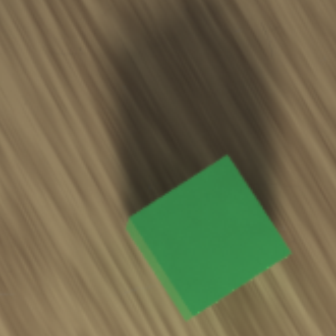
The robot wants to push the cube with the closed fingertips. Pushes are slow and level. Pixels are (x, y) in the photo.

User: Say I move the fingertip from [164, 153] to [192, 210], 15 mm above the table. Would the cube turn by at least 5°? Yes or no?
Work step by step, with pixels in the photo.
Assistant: In the photo, it goes mostly down.
The center of mass is at [206, 240].
The push's line passes through the center of mass.
Pushing down, through the center of mass, slides it with almost no turn.
Answer: No
